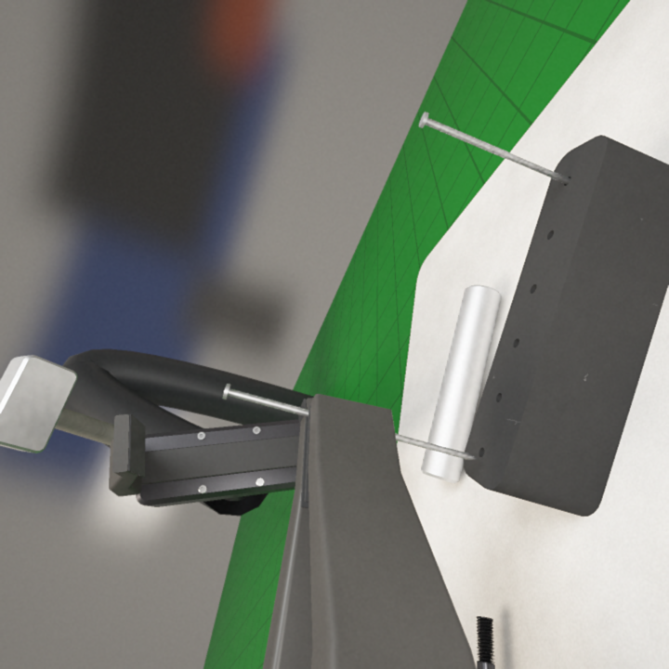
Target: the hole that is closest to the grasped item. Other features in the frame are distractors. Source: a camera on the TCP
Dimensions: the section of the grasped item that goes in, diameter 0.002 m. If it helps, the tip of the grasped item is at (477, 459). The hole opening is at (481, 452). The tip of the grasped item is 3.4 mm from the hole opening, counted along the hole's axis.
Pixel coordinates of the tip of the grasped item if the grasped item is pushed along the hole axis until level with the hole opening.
(487, 462)
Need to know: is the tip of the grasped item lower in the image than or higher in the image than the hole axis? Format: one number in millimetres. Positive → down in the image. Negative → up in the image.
+2.4
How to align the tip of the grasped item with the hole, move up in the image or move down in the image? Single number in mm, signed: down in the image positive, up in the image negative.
-2.4
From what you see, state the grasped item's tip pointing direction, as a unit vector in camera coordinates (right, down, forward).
[0.95, 0.28, 0.13]
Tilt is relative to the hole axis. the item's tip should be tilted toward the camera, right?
no
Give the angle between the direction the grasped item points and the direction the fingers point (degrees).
96
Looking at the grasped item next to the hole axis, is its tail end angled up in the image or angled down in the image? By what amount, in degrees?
1° down
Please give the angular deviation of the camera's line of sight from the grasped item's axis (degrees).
62
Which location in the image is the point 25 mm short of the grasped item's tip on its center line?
(400, 438)
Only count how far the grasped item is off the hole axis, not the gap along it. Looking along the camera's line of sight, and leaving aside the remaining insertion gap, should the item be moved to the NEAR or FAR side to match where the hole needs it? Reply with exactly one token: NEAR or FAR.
FAR
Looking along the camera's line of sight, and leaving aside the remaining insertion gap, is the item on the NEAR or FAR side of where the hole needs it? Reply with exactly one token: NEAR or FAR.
NEAR
